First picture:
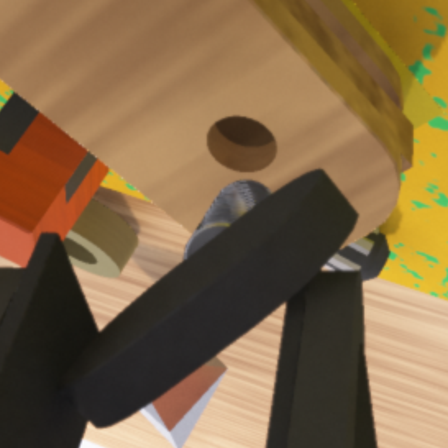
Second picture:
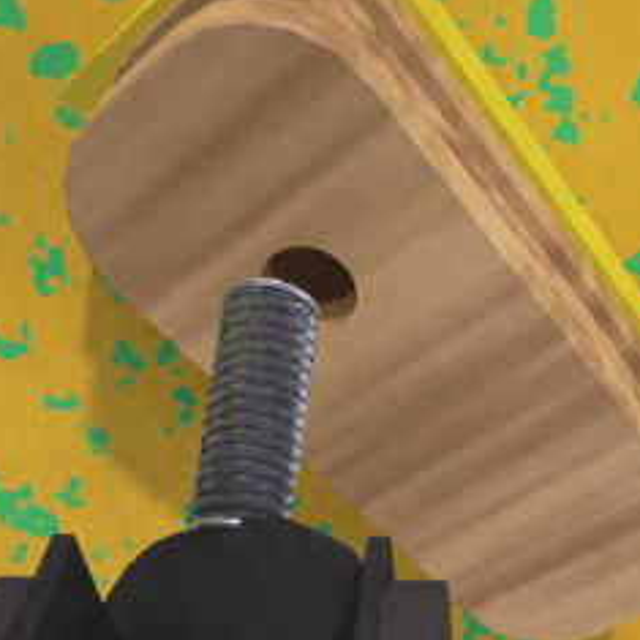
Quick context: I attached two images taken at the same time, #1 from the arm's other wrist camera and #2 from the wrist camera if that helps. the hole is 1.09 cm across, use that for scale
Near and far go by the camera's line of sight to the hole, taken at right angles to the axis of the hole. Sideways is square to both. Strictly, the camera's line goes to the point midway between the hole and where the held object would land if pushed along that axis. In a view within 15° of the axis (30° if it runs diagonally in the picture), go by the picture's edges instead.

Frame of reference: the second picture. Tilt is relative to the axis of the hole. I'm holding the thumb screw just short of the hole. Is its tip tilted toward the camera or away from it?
Toward the camera.

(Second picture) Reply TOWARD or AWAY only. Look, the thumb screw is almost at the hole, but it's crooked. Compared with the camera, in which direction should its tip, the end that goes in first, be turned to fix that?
AWAY

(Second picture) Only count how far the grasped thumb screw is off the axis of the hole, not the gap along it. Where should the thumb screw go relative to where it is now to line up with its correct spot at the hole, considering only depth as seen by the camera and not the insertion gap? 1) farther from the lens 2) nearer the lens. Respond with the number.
1

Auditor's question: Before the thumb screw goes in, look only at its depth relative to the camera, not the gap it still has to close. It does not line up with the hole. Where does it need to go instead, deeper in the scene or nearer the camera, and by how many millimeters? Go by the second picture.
Deeper in the scene, 4 mm

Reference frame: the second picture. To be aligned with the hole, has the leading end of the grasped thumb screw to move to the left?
No

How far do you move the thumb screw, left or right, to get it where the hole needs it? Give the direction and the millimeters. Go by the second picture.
3 mm right
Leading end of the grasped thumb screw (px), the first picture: (247, 210)
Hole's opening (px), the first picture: (241, 145)
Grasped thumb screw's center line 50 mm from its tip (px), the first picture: (188, 334)
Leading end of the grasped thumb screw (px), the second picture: (273, 302)
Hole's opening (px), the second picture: (308, 291)
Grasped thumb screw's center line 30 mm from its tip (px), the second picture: (231, 580)
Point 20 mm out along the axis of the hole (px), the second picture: (280, 398)
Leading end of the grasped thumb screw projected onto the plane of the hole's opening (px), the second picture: (287, 253)
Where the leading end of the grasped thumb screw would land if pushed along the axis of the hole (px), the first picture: (256, 168)
